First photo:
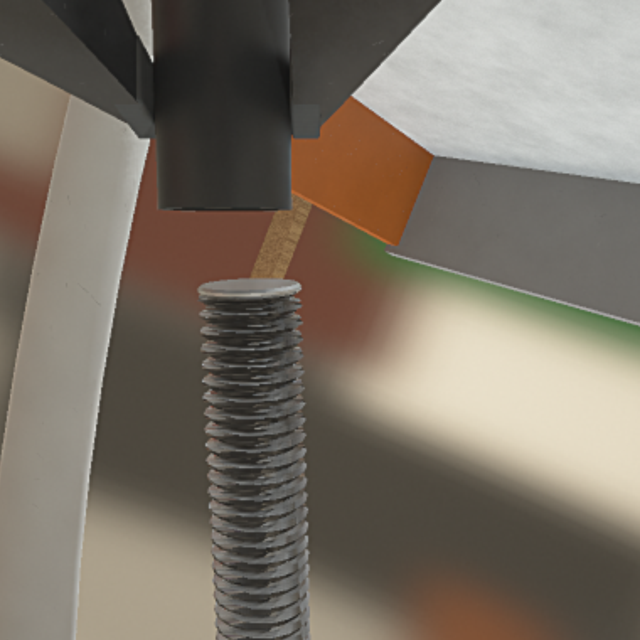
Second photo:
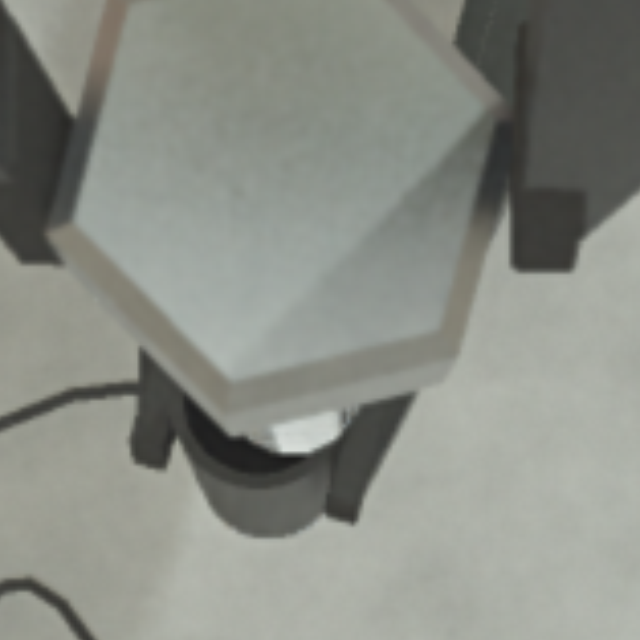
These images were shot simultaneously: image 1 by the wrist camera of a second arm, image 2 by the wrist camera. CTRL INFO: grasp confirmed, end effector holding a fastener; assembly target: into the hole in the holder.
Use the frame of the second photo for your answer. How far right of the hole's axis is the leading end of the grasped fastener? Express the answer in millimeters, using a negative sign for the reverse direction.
4.7
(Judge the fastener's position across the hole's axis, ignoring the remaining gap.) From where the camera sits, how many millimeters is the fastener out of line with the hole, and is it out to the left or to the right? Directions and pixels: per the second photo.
4.7 mm, to the right
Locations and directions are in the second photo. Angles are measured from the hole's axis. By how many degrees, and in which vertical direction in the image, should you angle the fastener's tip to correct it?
3° down
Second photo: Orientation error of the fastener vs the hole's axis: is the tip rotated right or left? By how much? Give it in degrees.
Left, 1°
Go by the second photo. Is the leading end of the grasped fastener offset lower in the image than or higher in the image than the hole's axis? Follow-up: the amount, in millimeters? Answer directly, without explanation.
Higher, 0.3 mm
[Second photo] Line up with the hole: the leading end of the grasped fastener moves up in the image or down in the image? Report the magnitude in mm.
Down, 0.3 mm
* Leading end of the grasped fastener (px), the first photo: [249, 284]
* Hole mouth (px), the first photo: [225, 209]
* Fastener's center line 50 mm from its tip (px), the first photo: [259, 531]
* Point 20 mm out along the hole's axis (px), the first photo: [227, 316]
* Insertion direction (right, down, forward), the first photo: [0.00, -0.99, -0.16]
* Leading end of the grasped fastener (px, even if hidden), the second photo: [289, 379]
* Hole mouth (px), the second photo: [257, 400]
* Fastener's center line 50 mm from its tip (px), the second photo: [288, 312]
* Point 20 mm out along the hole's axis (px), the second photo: [252, 371]
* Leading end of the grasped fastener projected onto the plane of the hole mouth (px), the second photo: [290, 399]
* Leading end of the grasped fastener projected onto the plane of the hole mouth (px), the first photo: [248, 209]
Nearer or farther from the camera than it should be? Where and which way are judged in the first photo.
nearer
